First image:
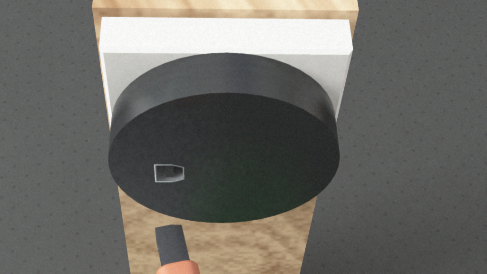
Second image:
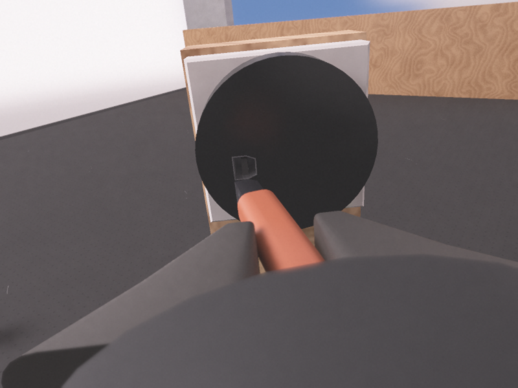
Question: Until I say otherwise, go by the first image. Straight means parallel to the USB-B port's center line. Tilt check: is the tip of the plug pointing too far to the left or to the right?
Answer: left
